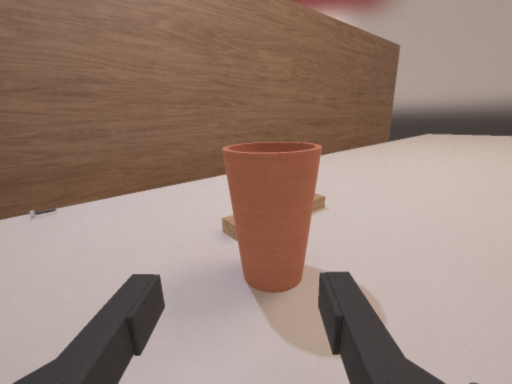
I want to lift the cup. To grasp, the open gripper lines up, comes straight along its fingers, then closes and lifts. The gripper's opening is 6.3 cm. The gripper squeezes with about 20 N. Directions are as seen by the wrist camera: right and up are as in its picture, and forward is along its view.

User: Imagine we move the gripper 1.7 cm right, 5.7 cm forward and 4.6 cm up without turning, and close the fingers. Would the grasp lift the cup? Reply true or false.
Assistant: true

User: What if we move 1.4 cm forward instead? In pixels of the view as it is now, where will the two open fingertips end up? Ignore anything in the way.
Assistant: (174, 278) and (310, 276)

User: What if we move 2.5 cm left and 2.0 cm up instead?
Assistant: (102, 241) and (256, 238)
